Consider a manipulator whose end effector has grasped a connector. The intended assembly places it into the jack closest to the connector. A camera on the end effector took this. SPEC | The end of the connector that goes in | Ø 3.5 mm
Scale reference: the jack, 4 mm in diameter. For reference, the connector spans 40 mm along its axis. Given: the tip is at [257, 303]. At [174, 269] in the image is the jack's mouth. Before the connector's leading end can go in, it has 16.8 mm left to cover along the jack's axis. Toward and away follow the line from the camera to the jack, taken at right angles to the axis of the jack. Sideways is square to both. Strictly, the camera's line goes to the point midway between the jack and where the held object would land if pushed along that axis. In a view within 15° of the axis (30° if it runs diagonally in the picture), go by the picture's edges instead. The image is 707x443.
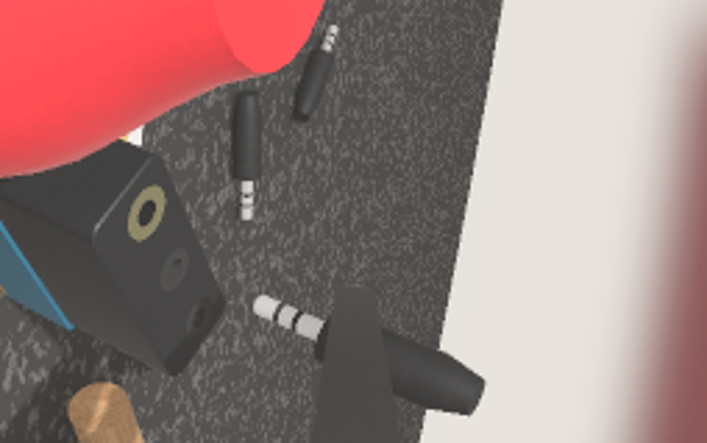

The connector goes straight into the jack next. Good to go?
No. Shift the connector 0.6 mm down in the image. Then guide it straight in.
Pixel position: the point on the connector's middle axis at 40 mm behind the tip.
[476, 397]
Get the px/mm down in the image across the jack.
5.8
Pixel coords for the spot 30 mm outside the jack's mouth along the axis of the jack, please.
[323, 336]
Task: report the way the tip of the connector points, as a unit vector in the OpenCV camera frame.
[-0.85, -0.27, 0.45]
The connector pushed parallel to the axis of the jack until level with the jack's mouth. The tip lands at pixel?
[176, 266]
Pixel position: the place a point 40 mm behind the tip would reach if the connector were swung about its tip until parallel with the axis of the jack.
[477, 396]
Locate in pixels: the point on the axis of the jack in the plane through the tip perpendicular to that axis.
[255, 306]
